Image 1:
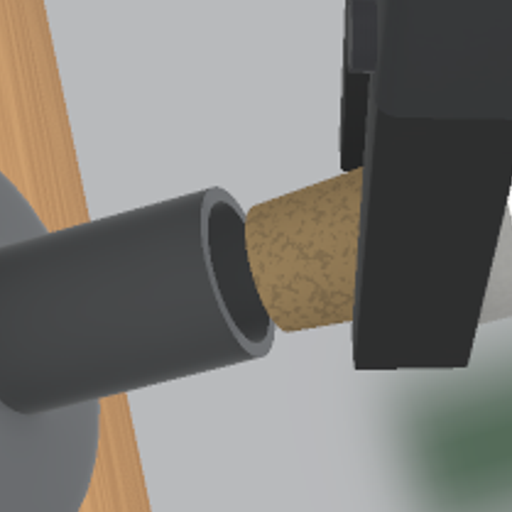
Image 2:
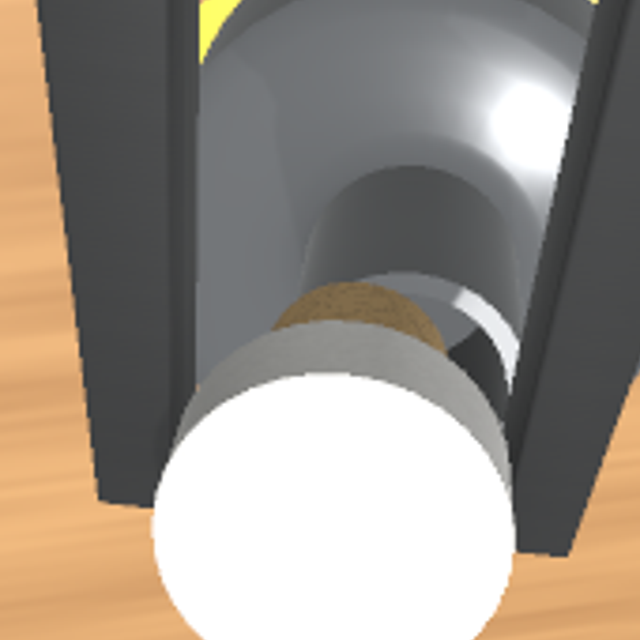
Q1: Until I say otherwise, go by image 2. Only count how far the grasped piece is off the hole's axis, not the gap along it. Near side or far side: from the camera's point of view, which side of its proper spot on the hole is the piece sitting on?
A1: Near side
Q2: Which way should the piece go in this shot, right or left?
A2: It should go right.
